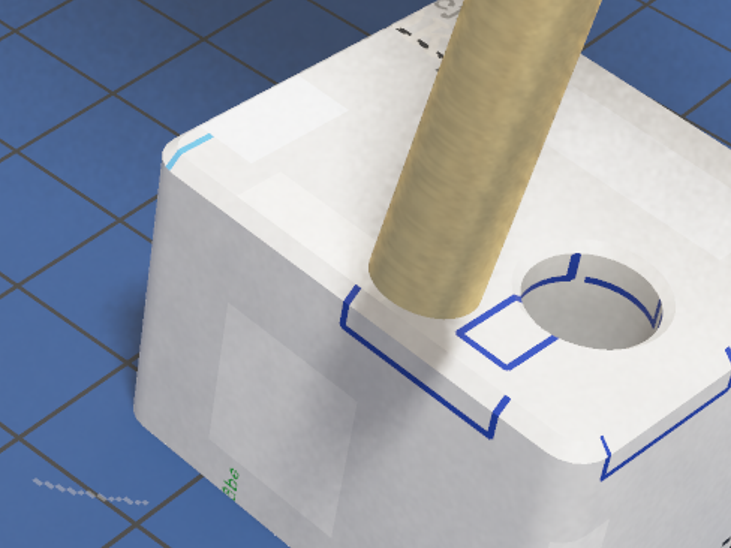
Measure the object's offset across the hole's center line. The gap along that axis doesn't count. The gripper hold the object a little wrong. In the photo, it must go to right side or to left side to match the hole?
Right side
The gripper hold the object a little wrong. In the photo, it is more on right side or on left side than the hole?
Left side
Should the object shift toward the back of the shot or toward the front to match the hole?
Toward the back
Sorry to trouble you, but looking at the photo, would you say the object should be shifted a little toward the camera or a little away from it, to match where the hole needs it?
away
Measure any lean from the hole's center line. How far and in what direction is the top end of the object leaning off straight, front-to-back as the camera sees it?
4.8° away from the camera
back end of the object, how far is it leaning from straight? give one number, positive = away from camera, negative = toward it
+4.8°
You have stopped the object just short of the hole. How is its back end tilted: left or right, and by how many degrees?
Right, 7.3°
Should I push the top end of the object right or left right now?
Left
